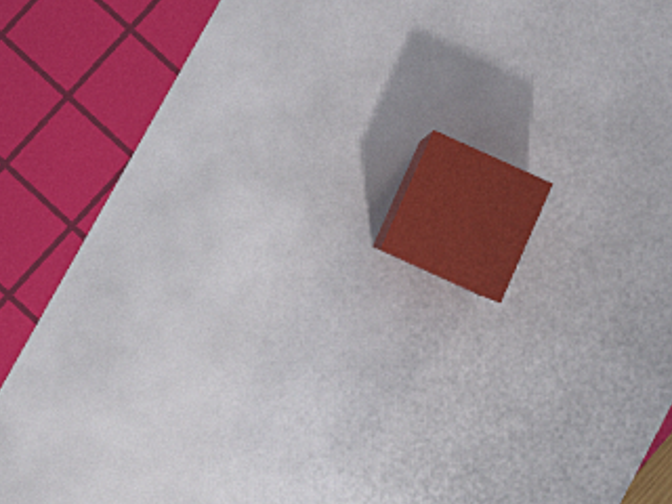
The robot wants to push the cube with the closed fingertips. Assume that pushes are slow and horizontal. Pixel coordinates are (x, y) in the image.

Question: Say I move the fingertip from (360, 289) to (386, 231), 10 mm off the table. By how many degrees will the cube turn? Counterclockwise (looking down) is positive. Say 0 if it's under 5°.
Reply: -16
